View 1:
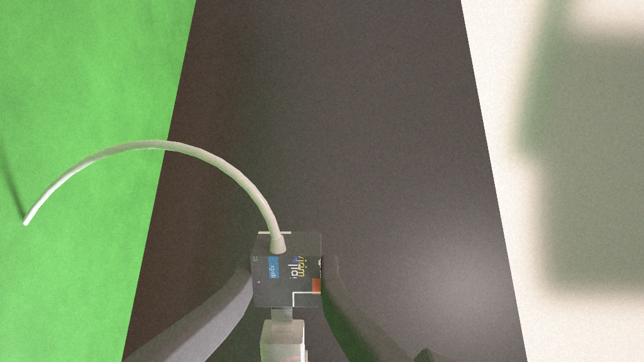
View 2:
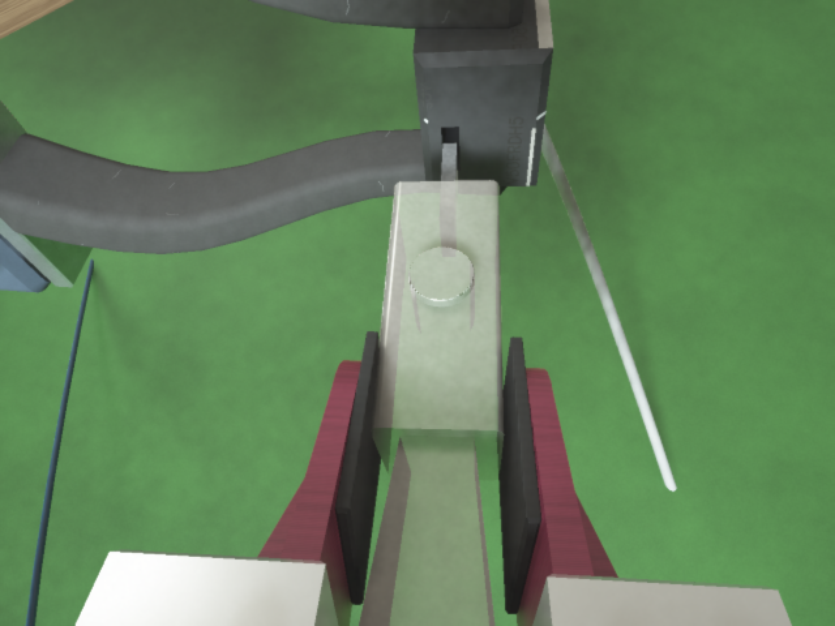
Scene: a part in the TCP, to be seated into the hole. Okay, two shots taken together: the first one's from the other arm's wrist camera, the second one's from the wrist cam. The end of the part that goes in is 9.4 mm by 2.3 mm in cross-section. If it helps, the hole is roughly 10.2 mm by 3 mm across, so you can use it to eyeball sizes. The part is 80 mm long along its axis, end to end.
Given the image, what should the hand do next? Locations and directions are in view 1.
It's lined up and straight, so guide it straight in.
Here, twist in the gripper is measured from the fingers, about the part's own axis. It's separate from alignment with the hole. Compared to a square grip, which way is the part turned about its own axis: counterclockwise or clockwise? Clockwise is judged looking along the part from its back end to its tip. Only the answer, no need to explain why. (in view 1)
counterclockwise
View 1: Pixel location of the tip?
[281, 307]
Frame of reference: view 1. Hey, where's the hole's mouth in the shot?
[280, 301]
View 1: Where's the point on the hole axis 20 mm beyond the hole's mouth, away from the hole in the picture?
[282, 336]
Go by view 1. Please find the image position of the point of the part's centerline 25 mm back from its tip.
[283, 350]
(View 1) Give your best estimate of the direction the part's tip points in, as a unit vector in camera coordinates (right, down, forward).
[0.00, -0.94, -0.35]
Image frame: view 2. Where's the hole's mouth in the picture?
[450, 149]
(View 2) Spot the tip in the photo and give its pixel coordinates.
[450, 163]
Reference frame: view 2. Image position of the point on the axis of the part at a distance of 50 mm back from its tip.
[440, 445]
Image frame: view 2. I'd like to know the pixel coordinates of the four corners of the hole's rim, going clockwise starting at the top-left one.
[440, 127], [458, 126], [460, 171], [443, 171]
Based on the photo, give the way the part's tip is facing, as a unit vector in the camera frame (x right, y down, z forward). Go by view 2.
[0.06, -0.85, 0.52]
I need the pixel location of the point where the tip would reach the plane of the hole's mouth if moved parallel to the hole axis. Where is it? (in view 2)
[451, 148]
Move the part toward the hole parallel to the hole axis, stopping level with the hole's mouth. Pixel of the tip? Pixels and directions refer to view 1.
[281, 301]
